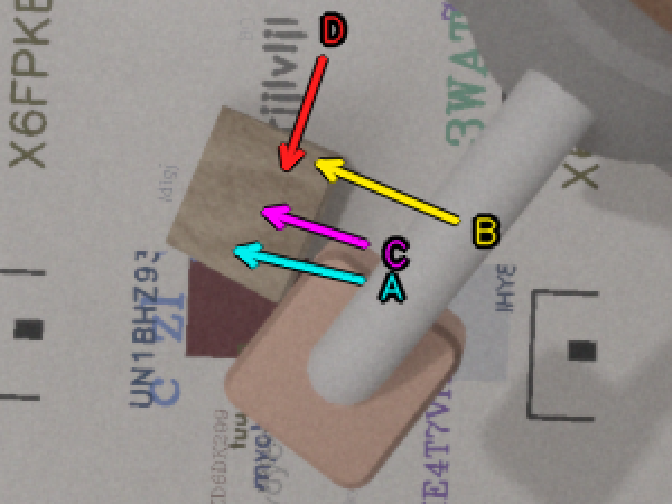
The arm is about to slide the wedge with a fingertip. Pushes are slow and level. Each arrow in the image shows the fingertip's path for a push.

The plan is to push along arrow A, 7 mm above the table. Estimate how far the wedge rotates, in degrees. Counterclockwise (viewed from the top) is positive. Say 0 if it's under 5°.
-29
